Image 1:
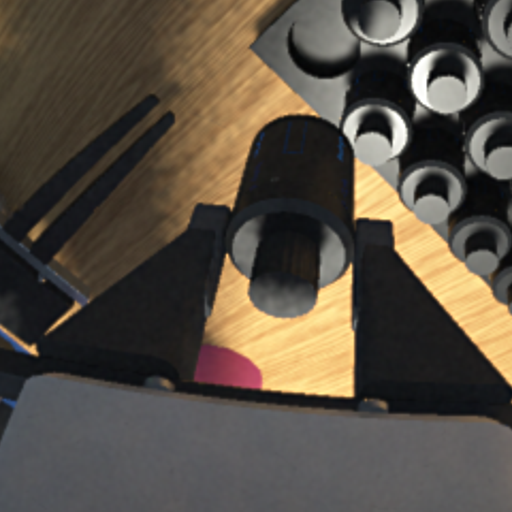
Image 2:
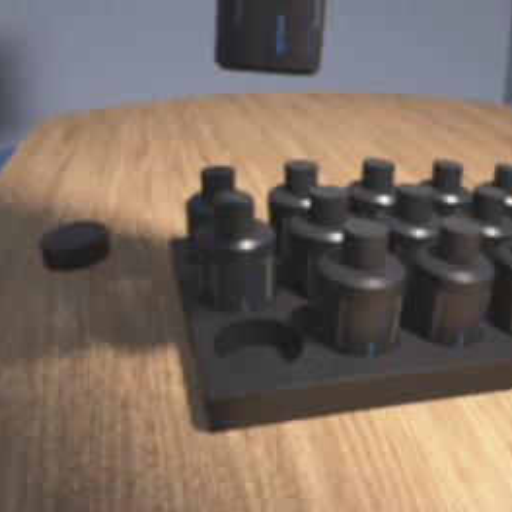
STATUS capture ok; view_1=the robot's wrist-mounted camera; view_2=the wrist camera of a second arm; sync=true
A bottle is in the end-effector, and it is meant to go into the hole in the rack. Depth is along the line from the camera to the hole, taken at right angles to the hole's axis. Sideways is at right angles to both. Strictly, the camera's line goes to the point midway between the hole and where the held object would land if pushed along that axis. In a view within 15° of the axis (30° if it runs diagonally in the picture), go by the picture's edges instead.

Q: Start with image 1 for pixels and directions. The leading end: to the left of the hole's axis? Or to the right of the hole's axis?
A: Right
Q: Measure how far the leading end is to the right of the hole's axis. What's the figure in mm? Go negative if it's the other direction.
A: 8.1
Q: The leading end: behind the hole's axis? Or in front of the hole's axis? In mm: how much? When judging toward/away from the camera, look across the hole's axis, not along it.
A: In front, 3.4 mm
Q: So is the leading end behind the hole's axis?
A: No
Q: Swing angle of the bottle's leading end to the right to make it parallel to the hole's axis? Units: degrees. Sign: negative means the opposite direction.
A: 7
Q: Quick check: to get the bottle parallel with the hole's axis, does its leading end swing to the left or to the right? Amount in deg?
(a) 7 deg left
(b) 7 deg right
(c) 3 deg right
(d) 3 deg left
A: b
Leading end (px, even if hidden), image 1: (302, 155)
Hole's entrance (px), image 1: (323, 45)
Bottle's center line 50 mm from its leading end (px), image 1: (283, 291)
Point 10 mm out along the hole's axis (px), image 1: (319, 53)
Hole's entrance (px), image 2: (258, 342)
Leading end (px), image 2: (267, 71)
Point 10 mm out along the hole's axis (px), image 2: (257, 318)
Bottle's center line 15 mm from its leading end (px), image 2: (269, 20)
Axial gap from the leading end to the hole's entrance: 88.2 mm
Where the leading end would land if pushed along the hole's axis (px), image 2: (270, 330)
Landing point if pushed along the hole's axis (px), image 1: (344, 45)
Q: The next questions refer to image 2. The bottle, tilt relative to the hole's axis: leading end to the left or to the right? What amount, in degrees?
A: Left, 5 deg
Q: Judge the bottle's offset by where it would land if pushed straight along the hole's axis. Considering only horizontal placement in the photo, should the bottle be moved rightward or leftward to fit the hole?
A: It should be moved leftward.
